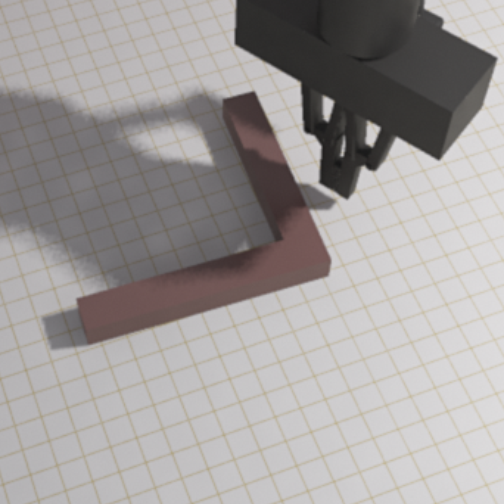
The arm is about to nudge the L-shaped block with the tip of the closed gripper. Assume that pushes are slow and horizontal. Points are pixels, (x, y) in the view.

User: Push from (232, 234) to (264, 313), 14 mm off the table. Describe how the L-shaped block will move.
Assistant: It slides along with almost no turn.
